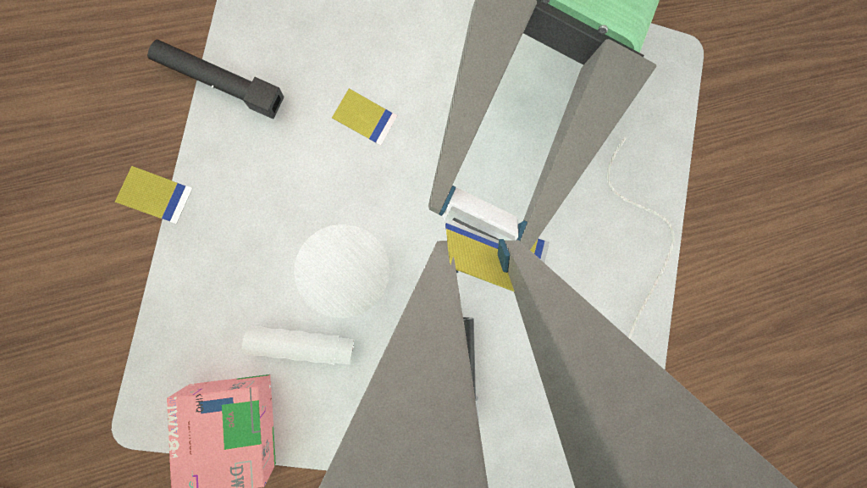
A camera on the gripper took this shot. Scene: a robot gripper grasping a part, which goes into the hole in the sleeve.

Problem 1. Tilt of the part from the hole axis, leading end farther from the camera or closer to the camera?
farther
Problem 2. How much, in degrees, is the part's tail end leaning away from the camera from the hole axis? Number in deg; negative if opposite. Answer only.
-4
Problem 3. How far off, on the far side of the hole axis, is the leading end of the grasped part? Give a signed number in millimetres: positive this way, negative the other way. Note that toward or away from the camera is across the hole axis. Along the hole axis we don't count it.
-1
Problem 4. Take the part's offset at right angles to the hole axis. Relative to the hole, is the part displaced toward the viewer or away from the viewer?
Toward the viewer
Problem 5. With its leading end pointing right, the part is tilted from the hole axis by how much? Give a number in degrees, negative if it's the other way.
-10
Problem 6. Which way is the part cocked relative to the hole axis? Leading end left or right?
left
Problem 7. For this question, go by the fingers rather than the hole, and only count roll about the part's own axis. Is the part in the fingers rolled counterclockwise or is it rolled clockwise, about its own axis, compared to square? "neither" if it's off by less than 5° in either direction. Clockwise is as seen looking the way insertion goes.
clockwise
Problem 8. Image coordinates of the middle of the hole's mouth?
[479, 232]
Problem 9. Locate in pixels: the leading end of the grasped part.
[472, 230]
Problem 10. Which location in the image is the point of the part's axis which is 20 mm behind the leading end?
[477, 251]
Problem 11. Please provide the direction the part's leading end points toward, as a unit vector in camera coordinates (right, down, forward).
[-0.01, -0.46, 0.89]
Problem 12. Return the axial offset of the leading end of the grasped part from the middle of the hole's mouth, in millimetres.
2
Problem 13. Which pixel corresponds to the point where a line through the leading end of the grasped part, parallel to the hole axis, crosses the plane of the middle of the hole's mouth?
[472, 228]
